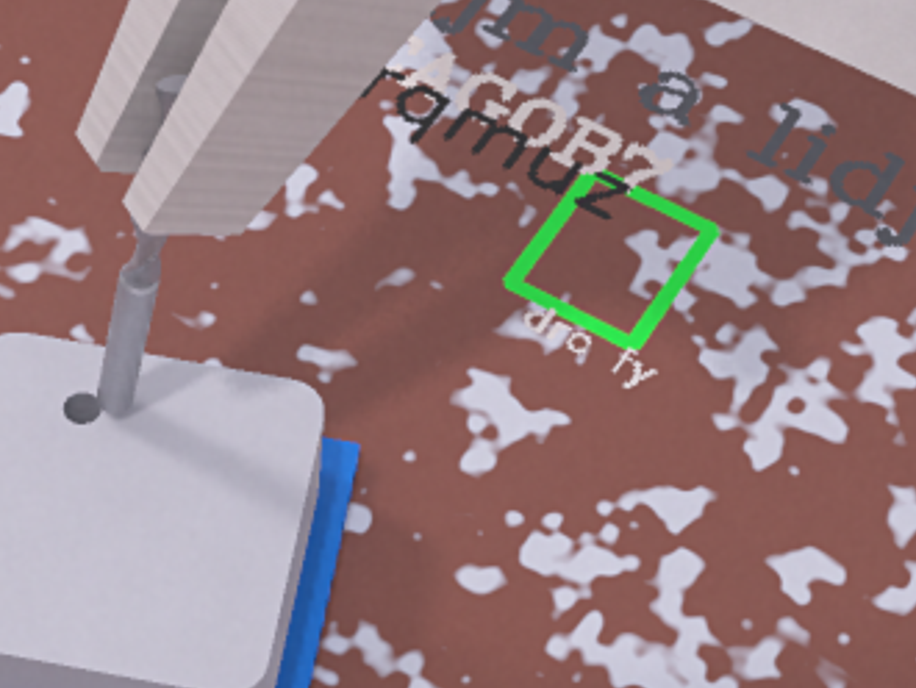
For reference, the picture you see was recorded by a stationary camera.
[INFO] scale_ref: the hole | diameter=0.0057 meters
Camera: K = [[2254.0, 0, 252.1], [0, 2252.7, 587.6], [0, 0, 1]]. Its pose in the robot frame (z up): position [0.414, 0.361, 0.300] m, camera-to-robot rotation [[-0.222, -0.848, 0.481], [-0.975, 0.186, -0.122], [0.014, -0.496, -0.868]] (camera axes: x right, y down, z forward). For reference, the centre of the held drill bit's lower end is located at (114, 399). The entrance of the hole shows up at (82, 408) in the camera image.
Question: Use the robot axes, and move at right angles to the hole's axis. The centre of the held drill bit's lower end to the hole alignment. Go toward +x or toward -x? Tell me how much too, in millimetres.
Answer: 1.1 mm +x

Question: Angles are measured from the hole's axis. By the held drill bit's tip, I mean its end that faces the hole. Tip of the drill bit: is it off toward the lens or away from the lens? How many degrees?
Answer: Away from the lens, 6°

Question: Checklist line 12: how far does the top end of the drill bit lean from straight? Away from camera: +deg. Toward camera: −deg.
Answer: -6°

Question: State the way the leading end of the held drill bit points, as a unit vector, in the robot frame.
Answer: [0.13, 0.11, -0.99]

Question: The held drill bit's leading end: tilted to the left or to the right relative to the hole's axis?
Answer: Left

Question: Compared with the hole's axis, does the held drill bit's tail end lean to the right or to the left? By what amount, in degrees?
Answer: 7° right

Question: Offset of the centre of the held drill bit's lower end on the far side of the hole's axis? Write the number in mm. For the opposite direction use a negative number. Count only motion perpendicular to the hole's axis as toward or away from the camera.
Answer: -0.5

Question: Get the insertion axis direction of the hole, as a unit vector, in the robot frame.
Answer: [0.00, 0.00, -1.00]

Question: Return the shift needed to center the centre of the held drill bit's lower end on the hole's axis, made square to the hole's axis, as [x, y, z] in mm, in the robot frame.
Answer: [1.1, 4.7, 0.0]

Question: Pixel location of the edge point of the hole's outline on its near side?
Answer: (83, 424)

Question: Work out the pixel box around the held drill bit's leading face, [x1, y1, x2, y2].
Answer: [99, 386, 129, 412]

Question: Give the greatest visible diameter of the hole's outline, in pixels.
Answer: 39

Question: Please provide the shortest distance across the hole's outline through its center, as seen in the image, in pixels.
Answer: 32

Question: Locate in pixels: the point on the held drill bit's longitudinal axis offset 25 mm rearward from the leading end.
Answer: (132, 311)

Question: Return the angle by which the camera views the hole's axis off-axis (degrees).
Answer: 34

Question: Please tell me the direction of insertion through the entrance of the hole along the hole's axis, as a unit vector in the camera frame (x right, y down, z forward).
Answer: [-0.01, 0.50, 0.87]

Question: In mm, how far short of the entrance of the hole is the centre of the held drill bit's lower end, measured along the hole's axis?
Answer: 2.3 mm

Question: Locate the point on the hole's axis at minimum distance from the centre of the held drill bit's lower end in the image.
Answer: (81, 399)

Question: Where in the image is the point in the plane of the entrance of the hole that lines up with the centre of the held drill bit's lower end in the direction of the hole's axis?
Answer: (115, 408)

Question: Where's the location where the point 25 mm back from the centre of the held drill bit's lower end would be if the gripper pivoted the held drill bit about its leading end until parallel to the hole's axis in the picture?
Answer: (107, 295)

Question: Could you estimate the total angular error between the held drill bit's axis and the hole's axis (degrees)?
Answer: 10
